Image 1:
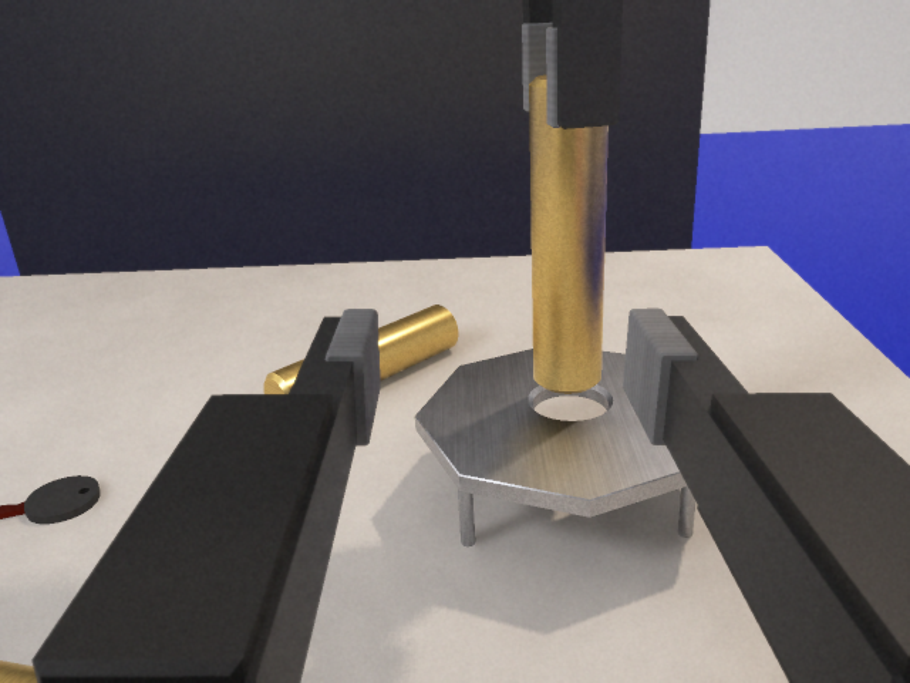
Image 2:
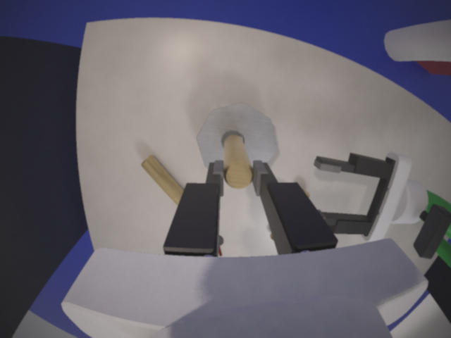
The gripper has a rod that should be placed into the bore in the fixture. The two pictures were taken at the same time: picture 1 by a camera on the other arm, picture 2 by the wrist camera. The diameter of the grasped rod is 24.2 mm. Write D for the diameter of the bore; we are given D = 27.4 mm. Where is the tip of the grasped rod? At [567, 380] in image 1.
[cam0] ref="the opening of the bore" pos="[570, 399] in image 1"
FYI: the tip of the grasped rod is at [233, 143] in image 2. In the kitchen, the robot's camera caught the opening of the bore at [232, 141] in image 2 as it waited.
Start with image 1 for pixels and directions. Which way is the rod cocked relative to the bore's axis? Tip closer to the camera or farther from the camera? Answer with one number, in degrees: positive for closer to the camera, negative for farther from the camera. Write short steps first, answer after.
If it were straight, the rod would be seen about 62° from end-on
It's seen about 62° from end-on
Its rear end leans 62 - 62 = 0°
Answer: 0
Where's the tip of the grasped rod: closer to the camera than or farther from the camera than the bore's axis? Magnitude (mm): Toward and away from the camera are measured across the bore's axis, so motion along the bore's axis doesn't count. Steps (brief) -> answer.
Image 1: tip at [567, 380], bore at [570, 399]
Image 2: tip at [233, 143], bore at [232, 141]
Let g be the gap along the axis, d the offset away from image 1's camera, and s the offset to the right in image 1
s ≈ -1.1 mm
In image 1 it looks 6.7 mm out along the axis: 0.87 g + 0.49 d = 6.7
In image 2 it looks 0.4 mm across the axis (right is positive): -0.9 d + 0.43 s = 0.4
Solving: g = 8.2 mm, d = -1.0 mm
Answer: Closer, 1.0 mm
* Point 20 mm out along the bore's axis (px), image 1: [570, 349]
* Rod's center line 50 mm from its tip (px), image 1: [567, 246]
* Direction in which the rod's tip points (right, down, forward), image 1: [0.06, 0.91, 0.42]
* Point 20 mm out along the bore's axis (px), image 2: [233, 145]
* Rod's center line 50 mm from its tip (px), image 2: [235, 155]
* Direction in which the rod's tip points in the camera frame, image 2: [0.00, -0.36, 0.93]
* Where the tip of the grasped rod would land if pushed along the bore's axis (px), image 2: [233, 142]
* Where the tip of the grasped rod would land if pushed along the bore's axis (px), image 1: [567, 400]
